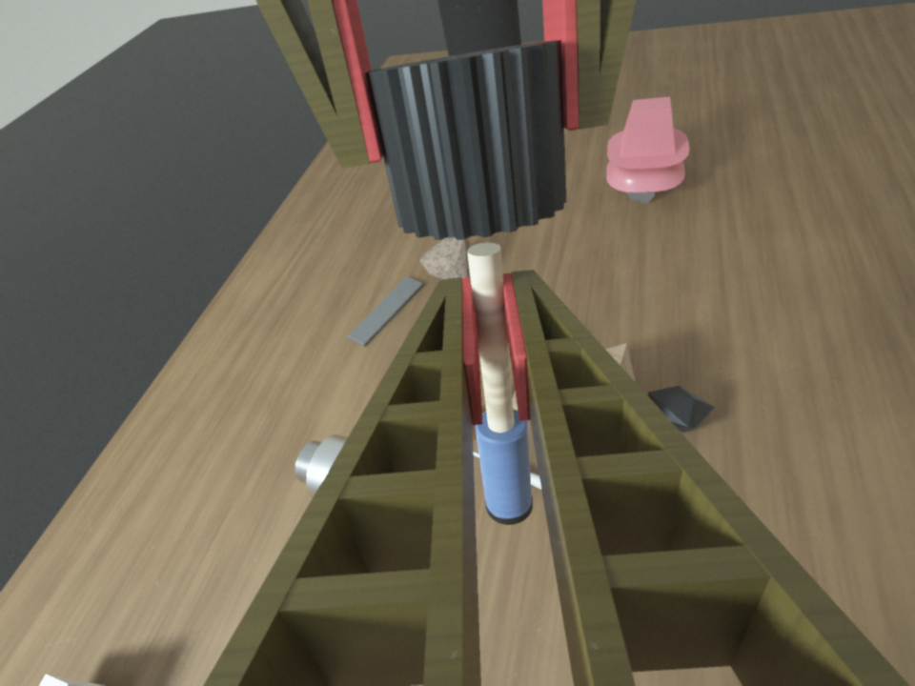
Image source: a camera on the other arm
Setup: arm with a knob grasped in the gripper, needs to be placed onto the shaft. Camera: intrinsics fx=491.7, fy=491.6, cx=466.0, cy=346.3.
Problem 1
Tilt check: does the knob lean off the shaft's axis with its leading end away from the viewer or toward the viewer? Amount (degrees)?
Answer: toward, 3 deg
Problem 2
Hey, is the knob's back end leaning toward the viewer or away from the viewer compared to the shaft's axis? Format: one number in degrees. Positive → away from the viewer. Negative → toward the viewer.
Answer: 3
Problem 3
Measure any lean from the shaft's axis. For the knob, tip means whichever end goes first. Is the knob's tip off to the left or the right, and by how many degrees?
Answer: The right, 2°
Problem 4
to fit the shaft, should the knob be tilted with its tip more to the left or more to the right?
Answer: left
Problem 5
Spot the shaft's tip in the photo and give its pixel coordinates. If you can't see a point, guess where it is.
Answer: (484, 249)
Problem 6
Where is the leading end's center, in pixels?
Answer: (481, 209)
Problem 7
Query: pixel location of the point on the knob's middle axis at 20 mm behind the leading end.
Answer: (465, 84)
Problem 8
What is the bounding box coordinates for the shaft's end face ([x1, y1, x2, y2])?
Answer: [467, 242, 500, 256]
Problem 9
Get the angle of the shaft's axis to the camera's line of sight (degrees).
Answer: 67 deg
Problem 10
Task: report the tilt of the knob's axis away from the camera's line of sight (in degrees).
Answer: 74 deg
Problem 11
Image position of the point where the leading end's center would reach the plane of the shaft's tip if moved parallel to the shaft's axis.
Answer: (485, 250)
